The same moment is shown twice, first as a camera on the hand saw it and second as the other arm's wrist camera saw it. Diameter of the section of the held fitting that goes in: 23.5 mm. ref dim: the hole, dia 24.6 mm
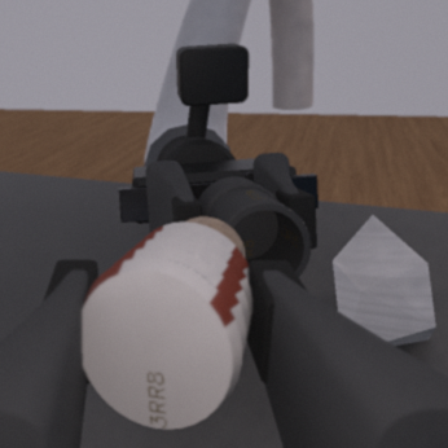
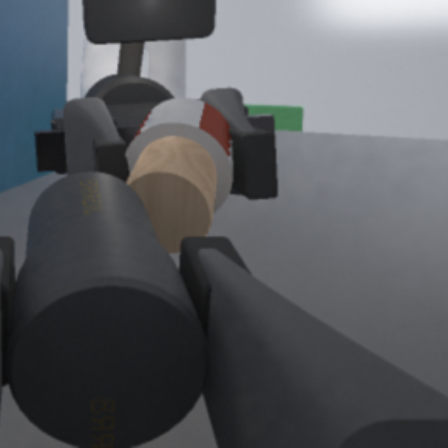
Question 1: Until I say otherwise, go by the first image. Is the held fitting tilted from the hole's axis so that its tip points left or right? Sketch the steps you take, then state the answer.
Tip at [206, 254]
50 mm back along its center line: [161, 331]
If it were straight, that would be at [249, 338]
The difference has a component of 86.0 px left
At about 5.16 px/mm, that's 86.0 / 5.16 = 16.7 mm
Its tail end leans asin(16.7 / 50) = 20° that way, so its tip points right
Answer: right
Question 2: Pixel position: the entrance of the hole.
[265, 248]
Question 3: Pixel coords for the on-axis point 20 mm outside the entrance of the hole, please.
[287, 271]
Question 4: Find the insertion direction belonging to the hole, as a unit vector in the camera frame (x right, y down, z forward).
[-0.02, -0.07, 1.00]
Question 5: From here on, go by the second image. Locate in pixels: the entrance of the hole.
[88, 227]
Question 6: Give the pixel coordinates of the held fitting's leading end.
[164, 213]
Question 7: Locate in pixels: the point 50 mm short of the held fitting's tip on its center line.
[184, 145]
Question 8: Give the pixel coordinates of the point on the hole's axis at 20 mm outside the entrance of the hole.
[83, 192]
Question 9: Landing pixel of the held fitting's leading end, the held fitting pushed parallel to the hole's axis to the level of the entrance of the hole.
[168, 223]
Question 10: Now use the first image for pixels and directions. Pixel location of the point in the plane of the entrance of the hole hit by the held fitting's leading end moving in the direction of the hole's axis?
[204, 248]
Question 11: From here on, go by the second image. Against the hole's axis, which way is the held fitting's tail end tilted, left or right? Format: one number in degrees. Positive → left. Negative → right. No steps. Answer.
-19
